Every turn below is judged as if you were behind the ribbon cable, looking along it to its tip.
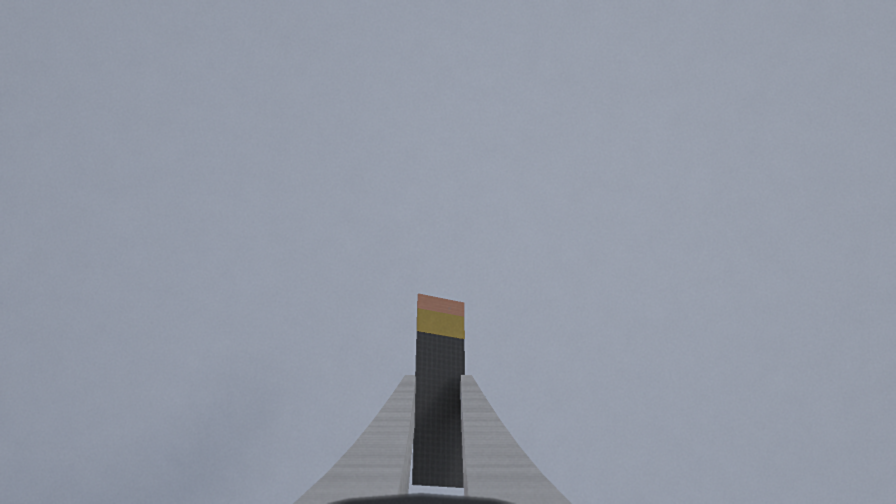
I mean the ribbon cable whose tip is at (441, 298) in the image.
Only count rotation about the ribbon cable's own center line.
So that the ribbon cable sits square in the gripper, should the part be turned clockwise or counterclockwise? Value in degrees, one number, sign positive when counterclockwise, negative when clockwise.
26
